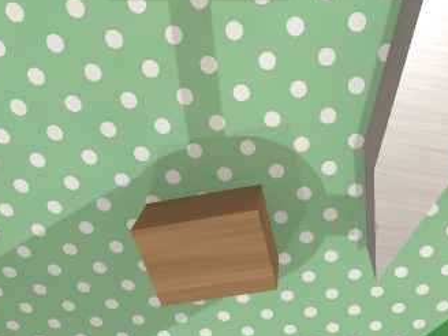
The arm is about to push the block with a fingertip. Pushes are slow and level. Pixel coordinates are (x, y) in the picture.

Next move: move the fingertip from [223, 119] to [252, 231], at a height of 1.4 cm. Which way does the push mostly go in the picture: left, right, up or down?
down

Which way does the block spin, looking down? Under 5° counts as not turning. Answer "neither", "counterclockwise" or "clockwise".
clockwise
